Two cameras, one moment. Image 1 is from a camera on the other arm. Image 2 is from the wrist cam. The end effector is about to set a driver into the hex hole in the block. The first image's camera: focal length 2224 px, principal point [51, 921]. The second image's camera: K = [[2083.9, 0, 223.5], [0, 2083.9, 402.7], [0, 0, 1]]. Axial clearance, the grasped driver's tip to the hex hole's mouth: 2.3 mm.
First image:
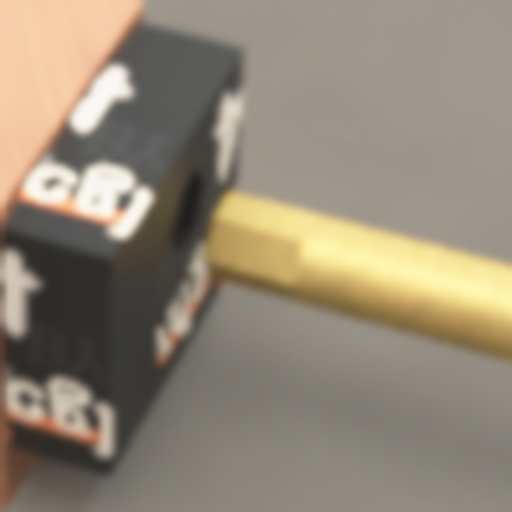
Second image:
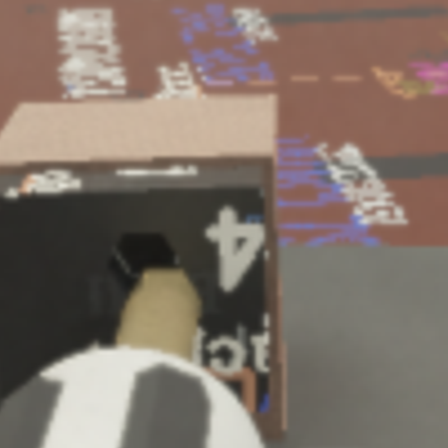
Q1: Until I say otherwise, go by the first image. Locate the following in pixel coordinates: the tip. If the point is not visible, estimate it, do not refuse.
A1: [215, 234]
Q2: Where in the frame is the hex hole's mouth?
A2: [187, 212]
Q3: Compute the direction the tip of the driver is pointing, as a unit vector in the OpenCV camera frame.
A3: [-0.91, -0.33, 0.24]
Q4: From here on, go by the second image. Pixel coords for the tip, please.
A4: [164, 299]
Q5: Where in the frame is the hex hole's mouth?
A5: [144, 264]
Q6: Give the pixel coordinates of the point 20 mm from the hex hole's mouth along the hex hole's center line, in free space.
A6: [132, 309]
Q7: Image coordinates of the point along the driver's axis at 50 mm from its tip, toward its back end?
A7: [136, 436]
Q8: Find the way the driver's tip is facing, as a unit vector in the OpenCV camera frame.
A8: [0.03, -0.31, 0.95]
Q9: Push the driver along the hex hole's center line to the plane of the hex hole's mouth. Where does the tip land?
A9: [165, 294]
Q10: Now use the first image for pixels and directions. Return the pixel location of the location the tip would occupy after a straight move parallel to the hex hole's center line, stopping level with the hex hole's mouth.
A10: [194, 228]
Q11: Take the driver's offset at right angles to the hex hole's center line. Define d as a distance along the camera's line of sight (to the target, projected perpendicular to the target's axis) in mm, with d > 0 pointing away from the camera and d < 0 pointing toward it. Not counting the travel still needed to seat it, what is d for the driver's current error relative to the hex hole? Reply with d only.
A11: 4
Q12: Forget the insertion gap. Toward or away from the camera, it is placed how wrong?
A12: Too far away from the camera
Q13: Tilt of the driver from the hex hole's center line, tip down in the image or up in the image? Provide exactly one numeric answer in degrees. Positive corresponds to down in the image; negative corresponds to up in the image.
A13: 0
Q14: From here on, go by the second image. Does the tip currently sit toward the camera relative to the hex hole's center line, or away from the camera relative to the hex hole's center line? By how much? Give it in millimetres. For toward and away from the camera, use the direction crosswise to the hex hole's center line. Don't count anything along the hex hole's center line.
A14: away, 3 mm
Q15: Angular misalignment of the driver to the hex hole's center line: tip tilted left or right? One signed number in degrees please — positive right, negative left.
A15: 0
